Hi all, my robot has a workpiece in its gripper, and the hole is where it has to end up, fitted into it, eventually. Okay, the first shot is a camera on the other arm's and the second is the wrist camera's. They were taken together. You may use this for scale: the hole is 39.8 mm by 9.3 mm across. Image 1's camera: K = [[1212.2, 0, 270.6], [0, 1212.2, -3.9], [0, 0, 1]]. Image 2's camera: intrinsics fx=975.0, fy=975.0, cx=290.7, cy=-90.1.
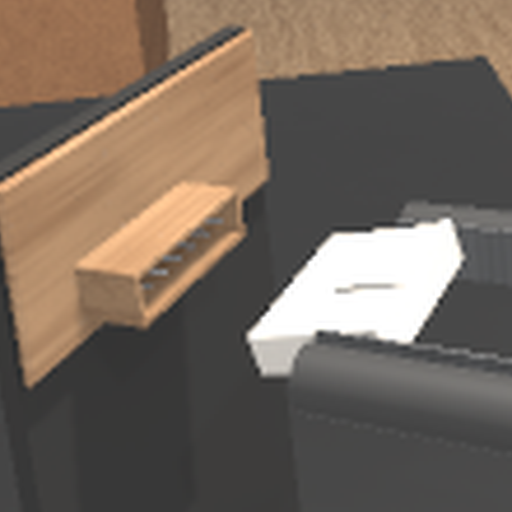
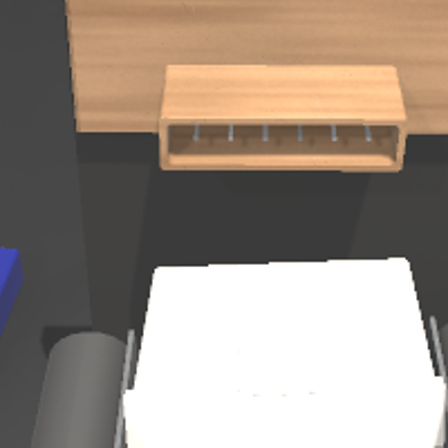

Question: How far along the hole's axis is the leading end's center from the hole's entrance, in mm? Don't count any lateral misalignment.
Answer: 24 mm
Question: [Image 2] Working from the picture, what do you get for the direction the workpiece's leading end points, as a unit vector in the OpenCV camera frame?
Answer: [-0.02, -0.27, 0.96]
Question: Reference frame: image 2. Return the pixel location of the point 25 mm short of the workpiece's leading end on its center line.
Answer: (285, 408)
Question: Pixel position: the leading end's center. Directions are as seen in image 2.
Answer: (282, 285)
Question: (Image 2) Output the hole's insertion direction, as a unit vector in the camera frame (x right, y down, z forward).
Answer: [-0.04, -0.48, 0.87]
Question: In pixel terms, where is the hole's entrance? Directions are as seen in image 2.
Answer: (283, 145)
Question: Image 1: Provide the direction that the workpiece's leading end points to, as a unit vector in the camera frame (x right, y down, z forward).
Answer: [-0.83, 0.20, 0.52]
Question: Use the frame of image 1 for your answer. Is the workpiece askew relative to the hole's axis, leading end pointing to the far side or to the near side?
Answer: far side
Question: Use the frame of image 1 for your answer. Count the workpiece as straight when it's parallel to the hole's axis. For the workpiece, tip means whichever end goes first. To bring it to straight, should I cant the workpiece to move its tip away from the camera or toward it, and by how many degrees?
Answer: Tip toward the camera, 8°
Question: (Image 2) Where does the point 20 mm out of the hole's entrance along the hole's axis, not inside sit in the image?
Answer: (287, 235)
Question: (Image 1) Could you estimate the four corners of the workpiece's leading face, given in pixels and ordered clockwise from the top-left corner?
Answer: (331, 235), (344, 270), (261, 376), (246, 336)
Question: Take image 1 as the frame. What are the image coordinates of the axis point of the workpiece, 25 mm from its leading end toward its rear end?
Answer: (410, 292)
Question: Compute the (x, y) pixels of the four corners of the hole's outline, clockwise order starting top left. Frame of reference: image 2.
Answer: (166, 123), (400, 125), (395, 165), (167, 164)
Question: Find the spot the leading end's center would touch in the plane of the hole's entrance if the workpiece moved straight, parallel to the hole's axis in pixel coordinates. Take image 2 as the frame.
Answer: (278, 175)
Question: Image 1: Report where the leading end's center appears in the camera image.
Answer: (298, 301)
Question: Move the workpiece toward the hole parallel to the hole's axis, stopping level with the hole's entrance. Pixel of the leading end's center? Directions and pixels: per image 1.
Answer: (196, 286)
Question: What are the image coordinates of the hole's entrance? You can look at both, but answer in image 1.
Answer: (194, 253)
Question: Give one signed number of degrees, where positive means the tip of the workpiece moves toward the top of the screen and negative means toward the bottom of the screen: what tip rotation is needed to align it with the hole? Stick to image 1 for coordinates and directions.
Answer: 11
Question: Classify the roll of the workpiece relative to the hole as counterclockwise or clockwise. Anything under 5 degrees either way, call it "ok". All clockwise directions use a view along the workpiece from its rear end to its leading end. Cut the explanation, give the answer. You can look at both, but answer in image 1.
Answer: ok
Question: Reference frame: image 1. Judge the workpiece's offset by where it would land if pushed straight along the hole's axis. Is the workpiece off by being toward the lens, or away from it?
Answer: Away from the lens, 3 mm.
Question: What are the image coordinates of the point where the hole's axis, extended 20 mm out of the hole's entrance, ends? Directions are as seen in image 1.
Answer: (280, 265)
